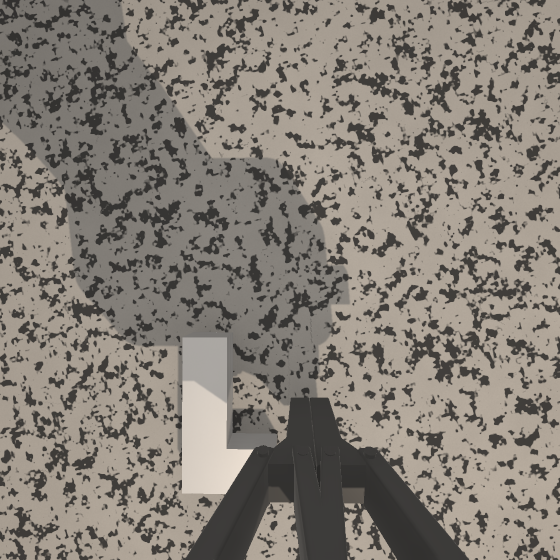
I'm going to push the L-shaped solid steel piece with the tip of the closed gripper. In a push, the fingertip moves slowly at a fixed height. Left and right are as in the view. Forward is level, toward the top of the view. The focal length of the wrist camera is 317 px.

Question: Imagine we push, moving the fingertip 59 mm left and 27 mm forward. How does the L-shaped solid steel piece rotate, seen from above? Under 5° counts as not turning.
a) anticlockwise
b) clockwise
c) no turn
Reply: a

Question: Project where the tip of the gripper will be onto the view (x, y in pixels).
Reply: (193, 358)

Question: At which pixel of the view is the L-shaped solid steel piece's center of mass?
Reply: (219, 421)

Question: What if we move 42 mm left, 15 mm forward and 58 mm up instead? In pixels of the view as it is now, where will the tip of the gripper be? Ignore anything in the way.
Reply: (191, 439)
